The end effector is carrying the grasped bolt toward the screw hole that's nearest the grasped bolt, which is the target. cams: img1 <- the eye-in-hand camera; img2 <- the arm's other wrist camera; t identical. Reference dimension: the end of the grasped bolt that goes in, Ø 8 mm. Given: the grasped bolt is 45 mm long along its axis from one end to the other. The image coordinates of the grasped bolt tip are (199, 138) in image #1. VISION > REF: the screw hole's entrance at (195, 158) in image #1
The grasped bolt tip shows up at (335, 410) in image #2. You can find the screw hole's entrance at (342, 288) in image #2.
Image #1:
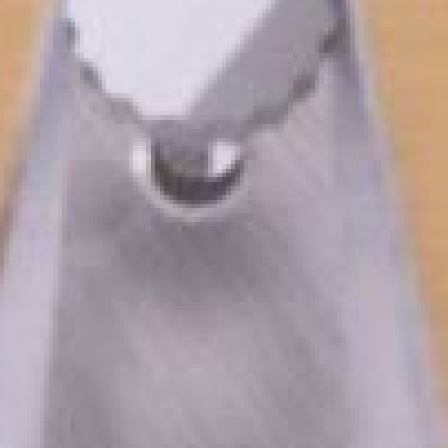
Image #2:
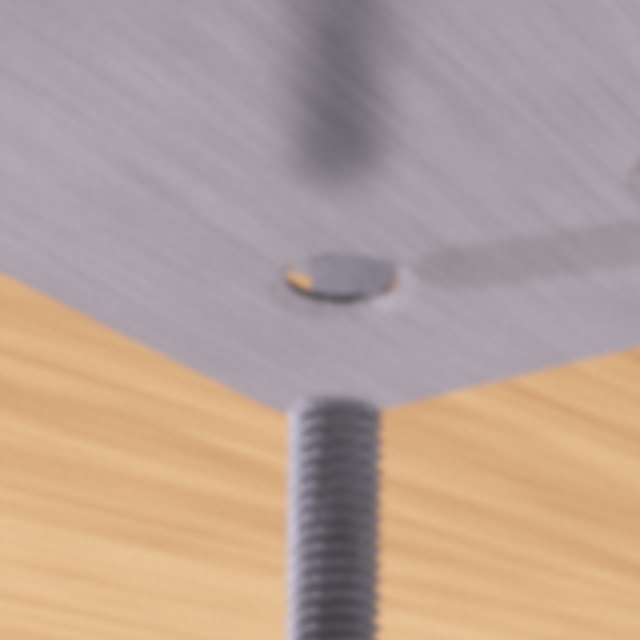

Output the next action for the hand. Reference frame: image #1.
It's lined up and straight, so guide it straight in.
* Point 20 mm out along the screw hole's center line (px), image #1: (195, 110)
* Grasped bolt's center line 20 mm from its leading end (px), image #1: (200, 84)
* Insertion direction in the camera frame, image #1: [0.01, 0.31, 0.95]
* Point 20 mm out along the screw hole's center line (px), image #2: (339, 526)
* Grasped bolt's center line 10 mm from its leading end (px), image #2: (334, 530)
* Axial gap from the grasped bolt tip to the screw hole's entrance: 10.4 mm
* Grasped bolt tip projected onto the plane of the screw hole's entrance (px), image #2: (337, 287)
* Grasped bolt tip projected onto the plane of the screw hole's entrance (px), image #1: (199, 161)
